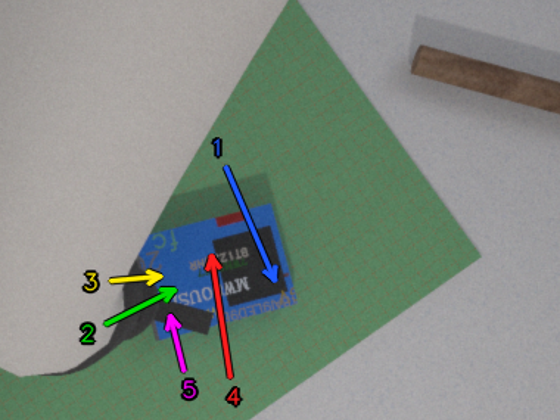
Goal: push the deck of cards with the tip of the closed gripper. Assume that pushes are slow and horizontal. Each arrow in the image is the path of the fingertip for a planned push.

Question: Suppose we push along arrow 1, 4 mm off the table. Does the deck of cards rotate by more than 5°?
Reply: Yes
